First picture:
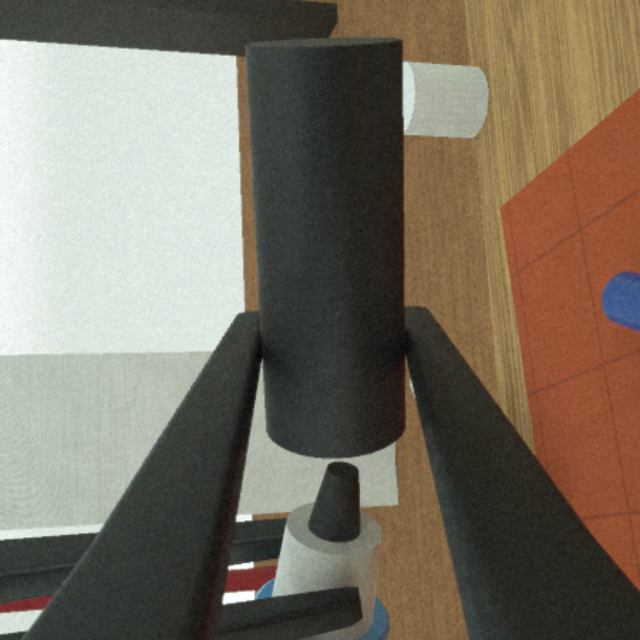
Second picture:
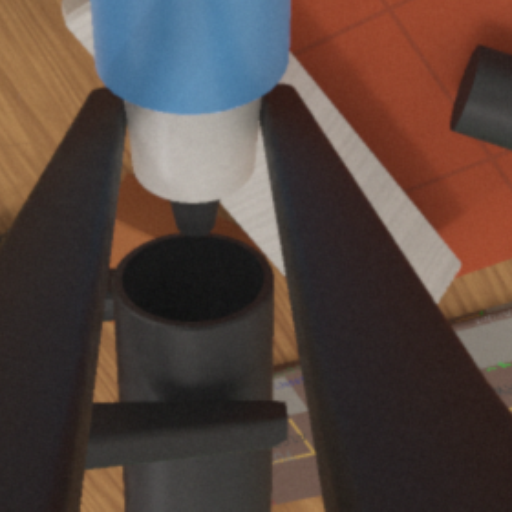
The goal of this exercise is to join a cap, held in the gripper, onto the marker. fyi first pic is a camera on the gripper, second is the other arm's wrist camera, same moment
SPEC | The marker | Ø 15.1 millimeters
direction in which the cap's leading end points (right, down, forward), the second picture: [-0.02, -0.91, -0.41]
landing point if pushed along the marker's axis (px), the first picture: [329, 469]
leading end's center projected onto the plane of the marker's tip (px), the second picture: [192, 234]
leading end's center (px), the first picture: [335, 426]
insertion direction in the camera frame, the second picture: [-0.02, -0.83, -0.55]
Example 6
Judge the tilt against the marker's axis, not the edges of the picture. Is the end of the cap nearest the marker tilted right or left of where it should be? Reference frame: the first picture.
right
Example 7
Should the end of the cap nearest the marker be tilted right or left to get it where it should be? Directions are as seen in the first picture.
left
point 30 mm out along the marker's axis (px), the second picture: [199, 396]
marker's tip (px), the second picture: [195, 223]
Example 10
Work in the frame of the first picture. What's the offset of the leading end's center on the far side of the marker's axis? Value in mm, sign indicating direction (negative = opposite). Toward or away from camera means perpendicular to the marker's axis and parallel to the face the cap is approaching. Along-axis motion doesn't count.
-1
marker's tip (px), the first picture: [342, 469]
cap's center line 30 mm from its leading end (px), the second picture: [197, 471]
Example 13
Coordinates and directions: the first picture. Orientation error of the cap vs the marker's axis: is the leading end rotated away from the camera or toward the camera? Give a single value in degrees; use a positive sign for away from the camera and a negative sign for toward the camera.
1
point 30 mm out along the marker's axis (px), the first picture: [374, 263]
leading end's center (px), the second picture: [193, 276]
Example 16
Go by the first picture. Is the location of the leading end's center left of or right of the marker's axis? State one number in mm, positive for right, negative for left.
-2
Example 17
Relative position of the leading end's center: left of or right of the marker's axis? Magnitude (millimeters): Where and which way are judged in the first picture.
left, 2 mm
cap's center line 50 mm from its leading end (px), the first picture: [324, 48]
